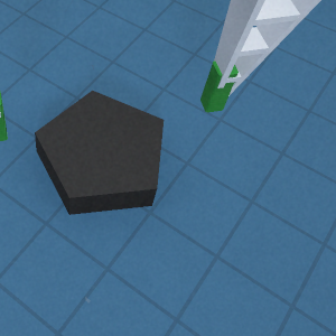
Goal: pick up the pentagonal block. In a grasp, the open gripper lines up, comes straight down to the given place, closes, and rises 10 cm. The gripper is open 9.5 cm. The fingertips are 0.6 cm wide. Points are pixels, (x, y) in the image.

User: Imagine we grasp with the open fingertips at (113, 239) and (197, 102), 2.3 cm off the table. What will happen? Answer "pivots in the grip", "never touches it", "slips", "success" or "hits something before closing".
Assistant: never touches it
